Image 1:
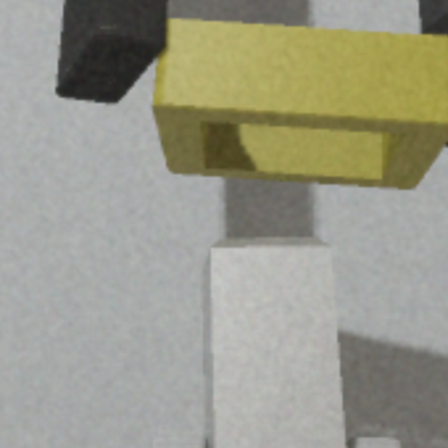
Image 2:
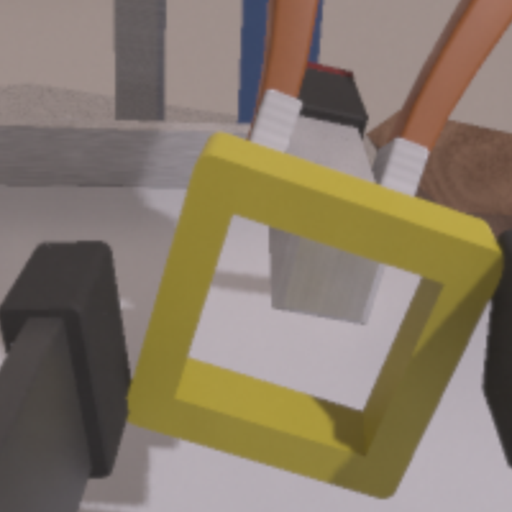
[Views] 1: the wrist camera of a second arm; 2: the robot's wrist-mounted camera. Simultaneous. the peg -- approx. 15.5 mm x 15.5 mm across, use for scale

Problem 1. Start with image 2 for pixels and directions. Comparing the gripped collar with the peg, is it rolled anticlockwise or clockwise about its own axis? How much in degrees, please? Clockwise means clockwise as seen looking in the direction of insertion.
clockwise, 6 degrees
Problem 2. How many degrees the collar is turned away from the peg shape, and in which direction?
6° clockwise
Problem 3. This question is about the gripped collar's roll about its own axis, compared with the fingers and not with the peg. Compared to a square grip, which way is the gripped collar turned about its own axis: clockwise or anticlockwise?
clockwise
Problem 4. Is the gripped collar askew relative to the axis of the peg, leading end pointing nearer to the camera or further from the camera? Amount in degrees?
further, 6 degrees
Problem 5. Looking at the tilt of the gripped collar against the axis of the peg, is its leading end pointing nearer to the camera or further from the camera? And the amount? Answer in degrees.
further, 6 degrees
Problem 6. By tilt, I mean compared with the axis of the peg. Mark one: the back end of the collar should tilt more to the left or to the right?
right
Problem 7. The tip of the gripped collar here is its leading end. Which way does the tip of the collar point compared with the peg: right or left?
Right
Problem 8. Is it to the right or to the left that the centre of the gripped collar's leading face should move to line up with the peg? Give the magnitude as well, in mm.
right, 4.3 mm
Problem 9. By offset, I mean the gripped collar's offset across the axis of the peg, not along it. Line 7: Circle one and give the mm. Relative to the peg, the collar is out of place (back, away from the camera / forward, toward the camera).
Forward, toward the camera, 3.4 mm
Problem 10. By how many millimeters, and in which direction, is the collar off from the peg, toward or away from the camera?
3.4 mm toward the camera
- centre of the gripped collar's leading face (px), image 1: (297, 152)
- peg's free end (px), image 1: (263, 248)
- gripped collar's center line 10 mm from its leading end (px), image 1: (300, 83)
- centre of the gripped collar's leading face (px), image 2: (305, 305)
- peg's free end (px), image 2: (332, 279)
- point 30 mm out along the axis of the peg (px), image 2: (352, 394)
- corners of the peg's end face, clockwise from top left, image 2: (301, 234), (383, 250), (361, 320), (283, 306)
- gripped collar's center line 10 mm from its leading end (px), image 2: (304, 337)
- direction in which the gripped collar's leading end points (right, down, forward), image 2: [0.05, -0.45, 0.89]
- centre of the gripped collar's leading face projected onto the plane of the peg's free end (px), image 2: (301, 263)
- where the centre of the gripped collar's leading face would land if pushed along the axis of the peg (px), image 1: (303, 245)
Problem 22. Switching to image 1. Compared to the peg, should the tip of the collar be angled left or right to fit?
Right.
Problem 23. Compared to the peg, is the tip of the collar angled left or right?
Left.
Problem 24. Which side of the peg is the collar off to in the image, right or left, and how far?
Right, 5.4 mm
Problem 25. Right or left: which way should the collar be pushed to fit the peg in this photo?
It should be pushed to the left.
